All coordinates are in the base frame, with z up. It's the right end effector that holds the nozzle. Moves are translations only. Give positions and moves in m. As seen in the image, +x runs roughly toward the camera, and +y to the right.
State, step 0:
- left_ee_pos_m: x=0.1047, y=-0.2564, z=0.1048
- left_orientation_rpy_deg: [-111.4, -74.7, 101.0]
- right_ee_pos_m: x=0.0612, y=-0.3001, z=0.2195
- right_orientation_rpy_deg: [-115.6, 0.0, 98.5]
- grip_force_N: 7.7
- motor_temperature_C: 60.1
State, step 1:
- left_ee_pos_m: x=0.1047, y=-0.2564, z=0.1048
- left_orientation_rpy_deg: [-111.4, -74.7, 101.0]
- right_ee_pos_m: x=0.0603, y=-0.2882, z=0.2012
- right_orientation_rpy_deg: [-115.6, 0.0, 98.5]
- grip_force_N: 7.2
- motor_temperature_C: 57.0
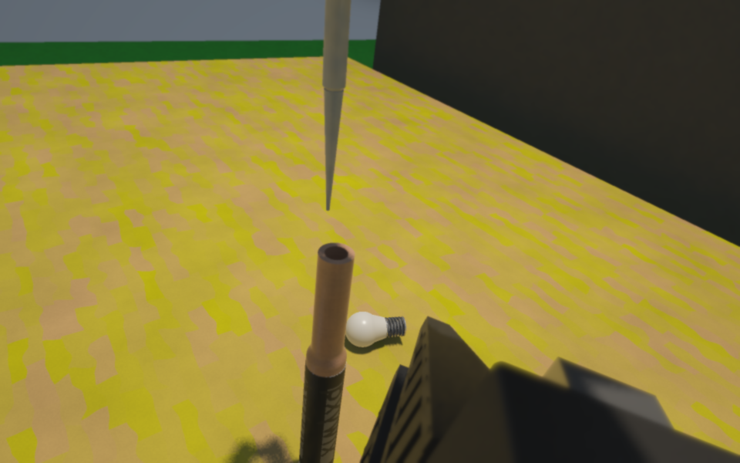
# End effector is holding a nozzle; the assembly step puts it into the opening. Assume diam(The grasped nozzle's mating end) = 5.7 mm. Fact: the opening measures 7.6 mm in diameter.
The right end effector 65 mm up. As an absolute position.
x=0.0603, y=-0.2882, z=0.2662

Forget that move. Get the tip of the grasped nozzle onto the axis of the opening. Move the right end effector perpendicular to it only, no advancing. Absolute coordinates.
x=0.0732, y=-0.2846, z=0.2012

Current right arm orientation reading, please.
[-115.6, 0.0, 98.5]
